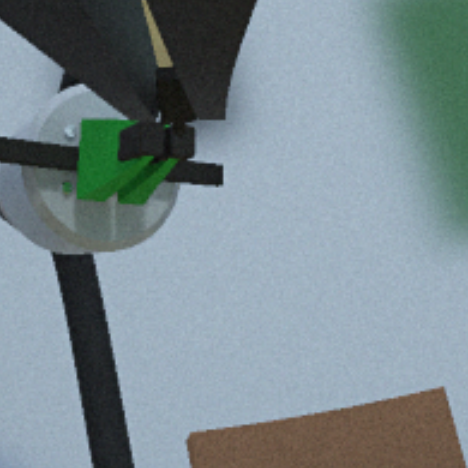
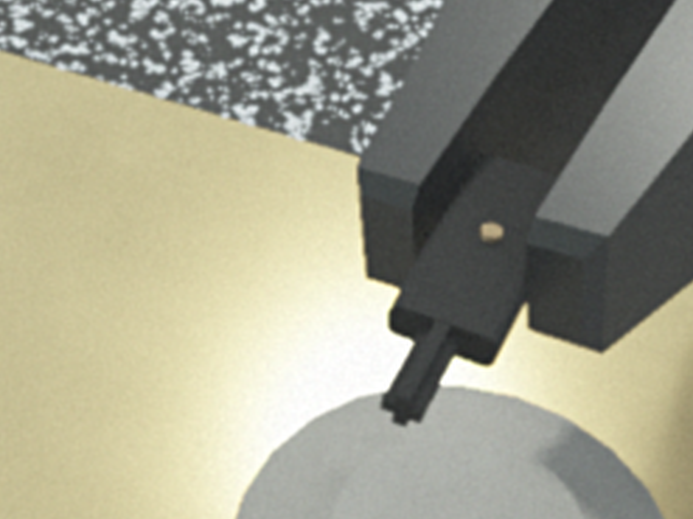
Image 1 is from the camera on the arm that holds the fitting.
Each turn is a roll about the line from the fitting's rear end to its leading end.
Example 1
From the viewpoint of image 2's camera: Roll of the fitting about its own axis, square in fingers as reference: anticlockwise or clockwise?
clockwise
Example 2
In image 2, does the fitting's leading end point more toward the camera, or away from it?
toward
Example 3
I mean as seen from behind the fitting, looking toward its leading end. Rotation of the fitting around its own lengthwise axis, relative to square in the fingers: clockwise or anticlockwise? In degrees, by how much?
anticlockwise, 10 degrees
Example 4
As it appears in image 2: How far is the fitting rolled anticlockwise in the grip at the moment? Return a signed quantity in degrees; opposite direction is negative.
-10
